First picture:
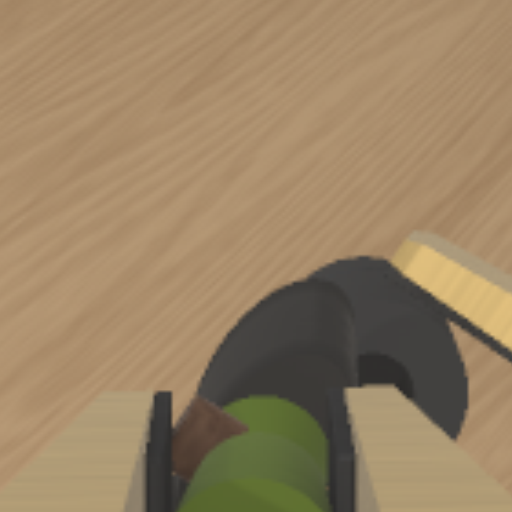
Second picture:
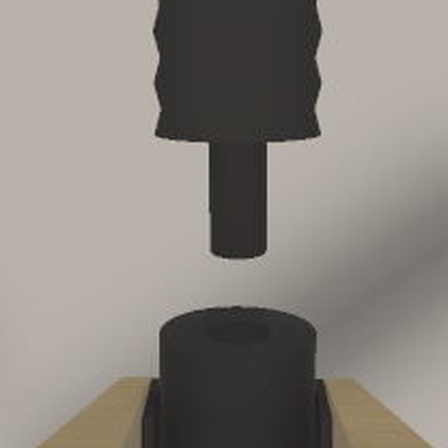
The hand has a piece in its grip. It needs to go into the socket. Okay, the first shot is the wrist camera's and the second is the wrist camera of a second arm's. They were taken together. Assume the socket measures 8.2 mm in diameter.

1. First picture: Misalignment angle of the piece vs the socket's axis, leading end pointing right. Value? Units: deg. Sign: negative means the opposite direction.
2

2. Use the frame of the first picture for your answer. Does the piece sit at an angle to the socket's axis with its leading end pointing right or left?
right

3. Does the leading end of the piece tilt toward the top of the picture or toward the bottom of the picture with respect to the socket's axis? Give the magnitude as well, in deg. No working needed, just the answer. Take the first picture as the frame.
0 degrees

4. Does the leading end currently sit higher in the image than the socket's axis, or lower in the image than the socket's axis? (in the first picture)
higher

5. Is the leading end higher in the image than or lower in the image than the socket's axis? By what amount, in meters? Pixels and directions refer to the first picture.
higher, 0.0063 m
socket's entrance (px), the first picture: (372, 394)
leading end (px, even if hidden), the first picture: (276, 346)
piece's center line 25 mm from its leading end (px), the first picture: (269, 406)
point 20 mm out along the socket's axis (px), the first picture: (382, 445)
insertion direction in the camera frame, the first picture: [-0.04, -0.14, 0.99]
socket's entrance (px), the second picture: (238, 332)
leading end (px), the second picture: (238, 252)
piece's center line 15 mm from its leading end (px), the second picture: (238, 135)
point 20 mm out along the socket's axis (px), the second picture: (239, 169)
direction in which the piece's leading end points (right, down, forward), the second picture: [0.00, 0.97, 0.26]
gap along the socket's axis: 0.0066 m
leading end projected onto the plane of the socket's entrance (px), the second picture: (237, 301)
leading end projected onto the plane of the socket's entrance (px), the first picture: (275, 331)
